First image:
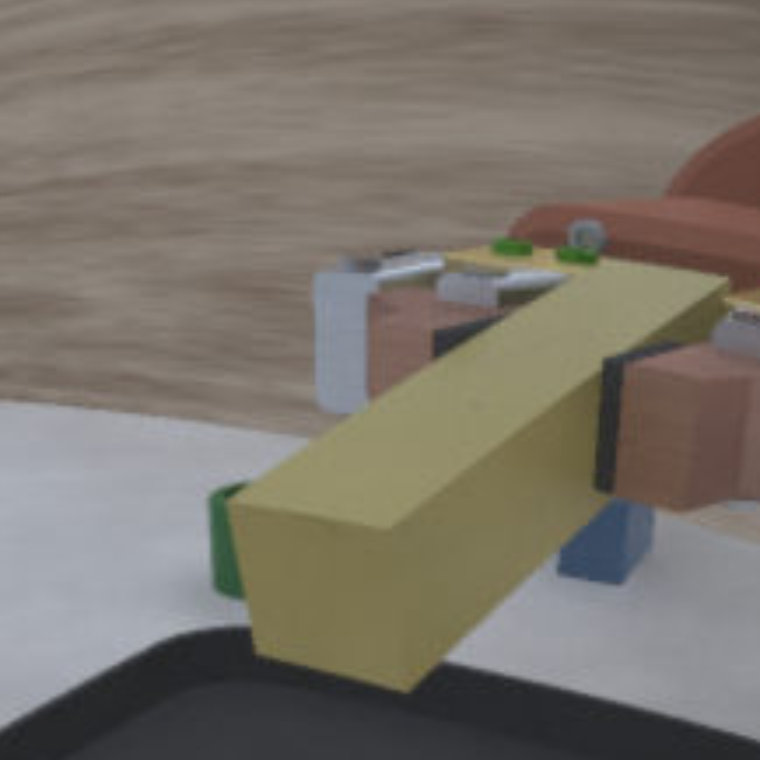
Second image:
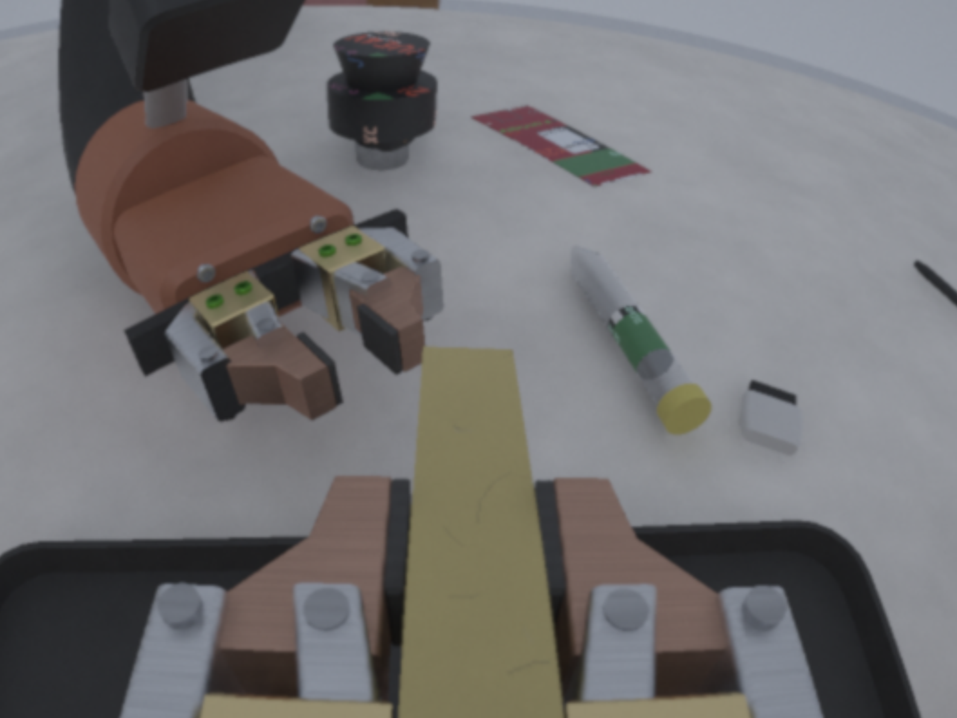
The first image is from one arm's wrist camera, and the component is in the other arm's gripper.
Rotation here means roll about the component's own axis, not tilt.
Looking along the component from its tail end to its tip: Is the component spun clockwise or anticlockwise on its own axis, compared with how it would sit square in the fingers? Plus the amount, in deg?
clockwise, 1°
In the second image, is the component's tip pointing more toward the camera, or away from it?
away
